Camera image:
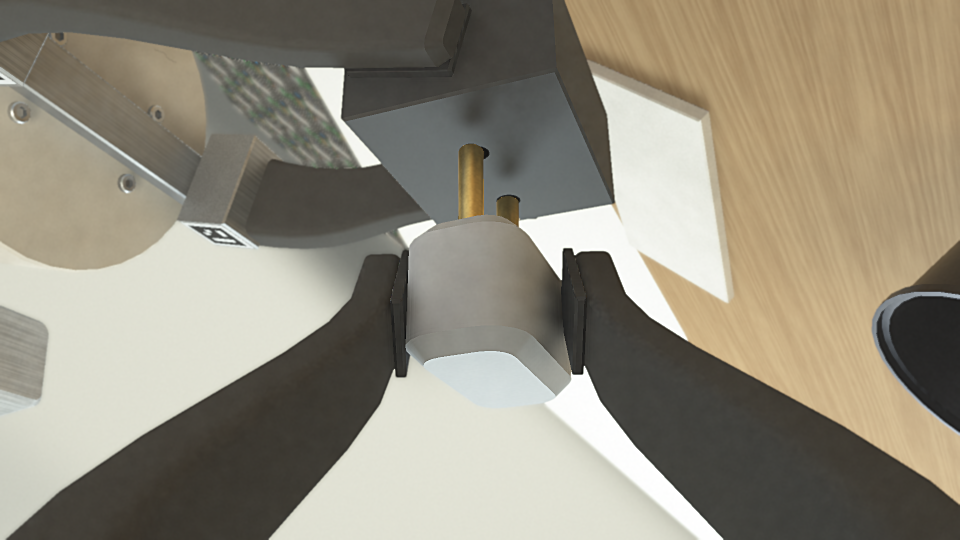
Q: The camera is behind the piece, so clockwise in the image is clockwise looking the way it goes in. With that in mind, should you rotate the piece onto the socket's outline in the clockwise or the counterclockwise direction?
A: Rotate it in the clockwise direction.
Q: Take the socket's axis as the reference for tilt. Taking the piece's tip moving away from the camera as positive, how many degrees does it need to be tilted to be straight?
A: -2°
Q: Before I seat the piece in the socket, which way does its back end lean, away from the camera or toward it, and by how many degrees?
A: Toward the camera, by 2 degrees.
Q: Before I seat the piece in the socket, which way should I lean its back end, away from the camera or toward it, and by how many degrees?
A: Away from the camera, by 2 degrees.
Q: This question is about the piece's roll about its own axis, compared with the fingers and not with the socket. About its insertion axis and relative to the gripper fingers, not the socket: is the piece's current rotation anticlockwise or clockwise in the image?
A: anticlockwise
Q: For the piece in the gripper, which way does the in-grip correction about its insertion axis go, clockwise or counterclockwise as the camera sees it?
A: clockwise
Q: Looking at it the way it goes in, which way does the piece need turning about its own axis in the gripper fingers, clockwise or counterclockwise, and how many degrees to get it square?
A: 21° clockwise
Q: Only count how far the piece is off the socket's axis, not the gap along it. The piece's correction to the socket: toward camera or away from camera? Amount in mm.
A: Away from camera, 5.8 mm.
